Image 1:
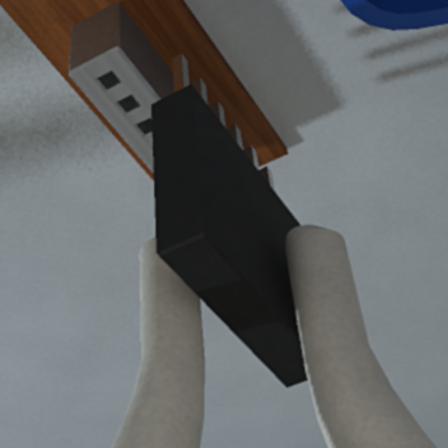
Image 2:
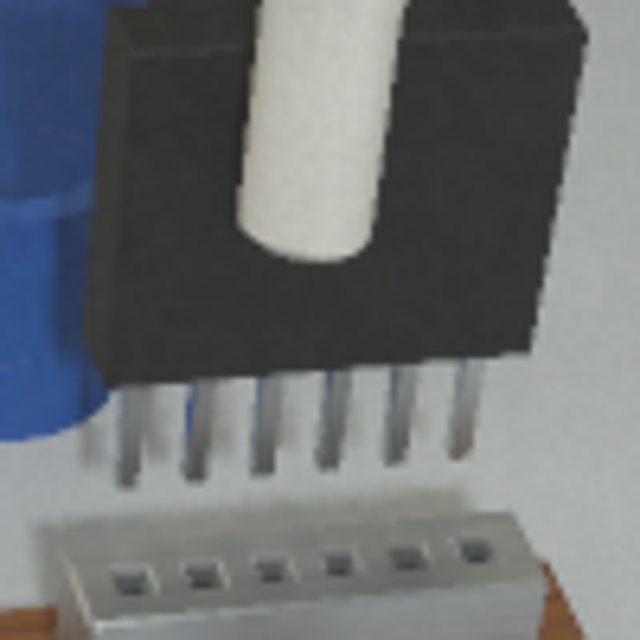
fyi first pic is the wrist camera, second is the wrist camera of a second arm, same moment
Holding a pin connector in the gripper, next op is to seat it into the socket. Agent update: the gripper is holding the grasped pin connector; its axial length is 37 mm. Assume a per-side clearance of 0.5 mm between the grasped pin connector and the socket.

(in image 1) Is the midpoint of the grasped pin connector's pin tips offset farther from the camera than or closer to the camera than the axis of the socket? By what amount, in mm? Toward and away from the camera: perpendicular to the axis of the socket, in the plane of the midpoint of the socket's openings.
Closer, 3 mm

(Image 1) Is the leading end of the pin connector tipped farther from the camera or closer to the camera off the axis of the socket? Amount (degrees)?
0°

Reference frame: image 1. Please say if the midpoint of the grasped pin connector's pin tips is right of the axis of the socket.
Yes

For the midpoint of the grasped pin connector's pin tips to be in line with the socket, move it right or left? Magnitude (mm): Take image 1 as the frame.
Left, 10 mm

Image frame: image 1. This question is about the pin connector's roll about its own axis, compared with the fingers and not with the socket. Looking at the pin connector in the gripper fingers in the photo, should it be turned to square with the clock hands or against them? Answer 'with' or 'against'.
with
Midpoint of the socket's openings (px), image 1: [156, 138]
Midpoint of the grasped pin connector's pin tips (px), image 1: [224, 118]
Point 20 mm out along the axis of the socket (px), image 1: [160, 237]
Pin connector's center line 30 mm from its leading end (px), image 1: [244, 275]
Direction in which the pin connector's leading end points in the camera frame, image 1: [-0.04, -0.69, 0.72]
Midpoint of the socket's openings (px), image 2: [308, 564]
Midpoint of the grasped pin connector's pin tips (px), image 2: [293, 468]
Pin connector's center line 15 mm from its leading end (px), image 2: [315, 294]
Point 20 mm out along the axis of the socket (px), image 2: [340, 329]
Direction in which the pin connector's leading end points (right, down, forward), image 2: [-0.15, 0.66, 0.74]
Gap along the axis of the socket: 0 mm
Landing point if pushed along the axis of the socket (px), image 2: [293, 469]
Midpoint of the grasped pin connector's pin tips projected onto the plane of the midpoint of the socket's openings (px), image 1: [224, 117]

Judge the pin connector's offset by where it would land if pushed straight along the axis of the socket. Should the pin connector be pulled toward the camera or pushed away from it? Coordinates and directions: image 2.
pulled
